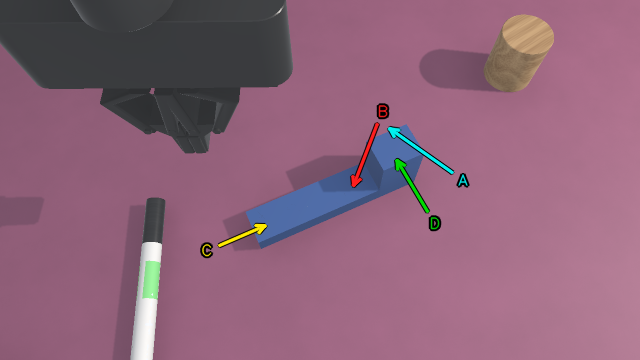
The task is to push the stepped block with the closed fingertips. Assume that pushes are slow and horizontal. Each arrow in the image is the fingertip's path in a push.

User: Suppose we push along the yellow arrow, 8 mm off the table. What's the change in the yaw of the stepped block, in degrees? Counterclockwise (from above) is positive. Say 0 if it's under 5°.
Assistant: 0
